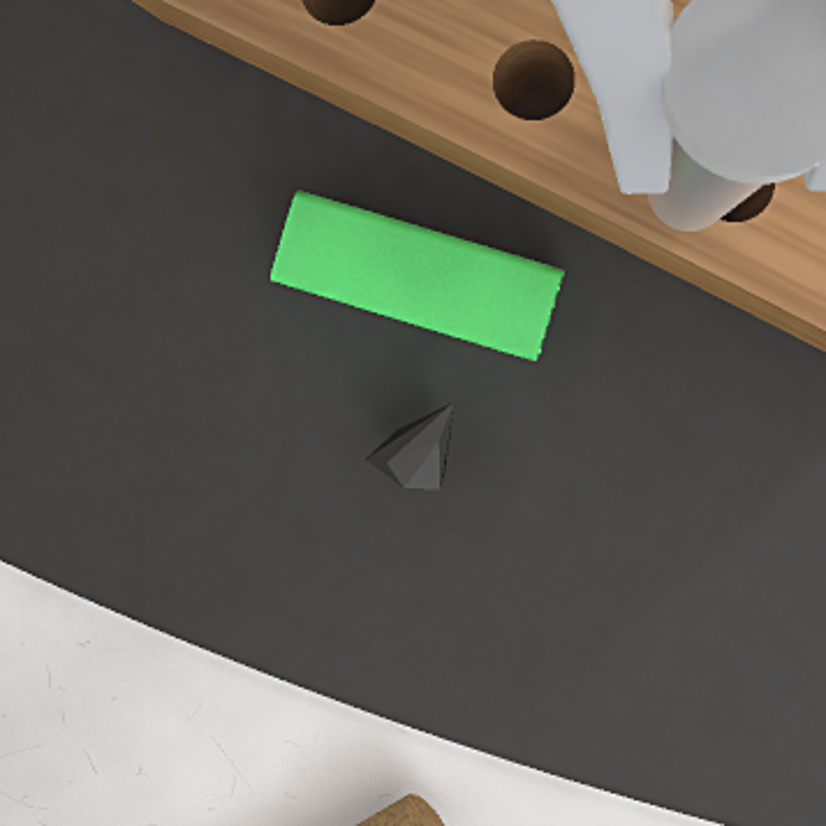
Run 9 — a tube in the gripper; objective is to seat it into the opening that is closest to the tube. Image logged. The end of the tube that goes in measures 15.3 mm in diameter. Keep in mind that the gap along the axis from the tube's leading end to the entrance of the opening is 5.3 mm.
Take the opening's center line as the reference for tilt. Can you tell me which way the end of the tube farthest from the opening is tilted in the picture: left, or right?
Left
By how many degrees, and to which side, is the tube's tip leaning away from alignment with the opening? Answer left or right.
2 degrees, right
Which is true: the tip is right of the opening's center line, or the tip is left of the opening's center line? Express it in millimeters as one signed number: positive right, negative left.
-9.4
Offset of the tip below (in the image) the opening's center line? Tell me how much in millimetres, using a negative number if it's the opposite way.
2.5
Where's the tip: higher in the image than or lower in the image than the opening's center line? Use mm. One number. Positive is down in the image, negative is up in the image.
2.5
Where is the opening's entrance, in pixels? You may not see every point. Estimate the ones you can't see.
(734, 181)
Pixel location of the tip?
(688, 191)
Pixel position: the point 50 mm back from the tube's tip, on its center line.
(709, 159)
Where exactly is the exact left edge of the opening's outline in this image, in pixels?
(693, 180)
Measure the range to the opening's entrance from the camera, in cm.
22.3 cm
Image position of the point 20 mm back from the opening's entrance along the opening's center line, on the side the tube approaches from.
(750, 169)
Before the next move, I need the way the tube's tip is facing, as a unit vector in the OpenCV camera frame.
[-0.01, -0.03, 1.00]
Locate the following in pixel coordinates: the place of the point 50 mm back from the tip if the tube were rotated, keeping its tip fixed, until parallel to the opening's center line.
(723, 159)
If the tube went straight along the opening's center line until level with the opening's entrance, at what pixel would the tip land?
(685, 193)
